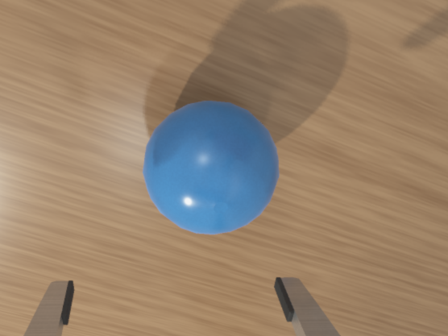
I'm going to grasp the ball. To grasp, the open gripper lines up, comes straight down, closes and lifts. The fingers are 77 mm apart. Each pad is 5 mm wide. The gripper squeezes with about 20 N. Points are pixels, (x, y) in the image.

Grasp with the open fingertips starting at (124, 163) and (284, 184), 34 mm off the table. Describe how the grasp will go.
It's held firmly, and lifts cleanly.
